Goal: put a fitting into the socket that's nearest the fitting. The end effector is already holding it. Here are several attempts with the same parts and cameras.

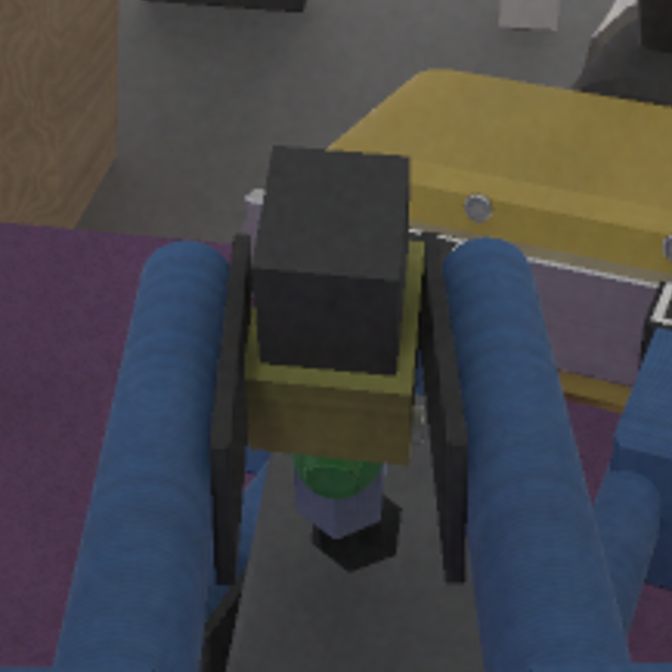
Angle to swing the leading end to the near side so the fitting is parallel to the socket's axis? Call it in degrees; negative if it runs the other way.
2.1
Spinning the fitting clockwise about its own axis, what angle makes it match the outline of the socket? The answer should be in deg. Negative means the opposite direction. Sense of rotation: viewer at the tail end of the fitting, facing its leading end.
2.5
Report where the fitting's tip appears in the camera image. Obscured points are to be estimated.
(341, 495)

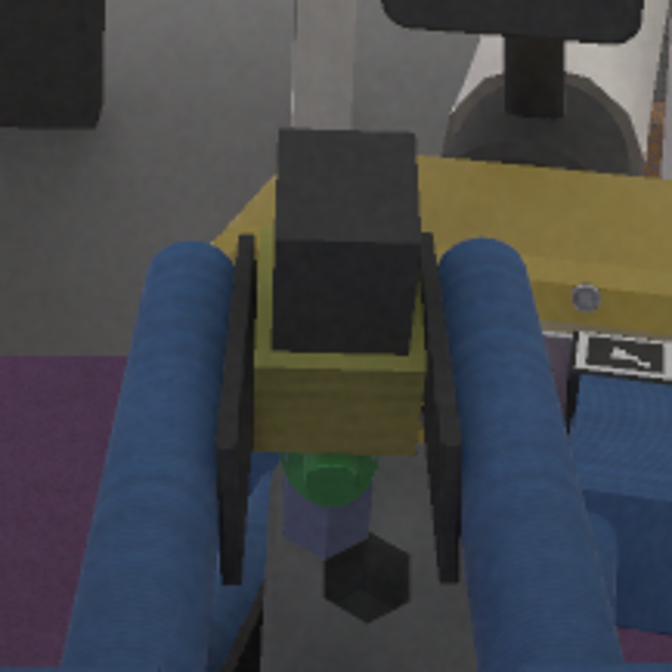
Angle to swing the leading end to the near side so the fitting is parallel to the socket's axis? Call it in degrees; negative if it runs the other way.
0.5
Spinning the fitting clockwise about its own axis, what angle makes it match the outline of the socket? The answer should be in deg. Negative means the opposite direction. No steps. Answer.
0.7
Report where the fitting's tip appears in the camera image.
(325, 517)
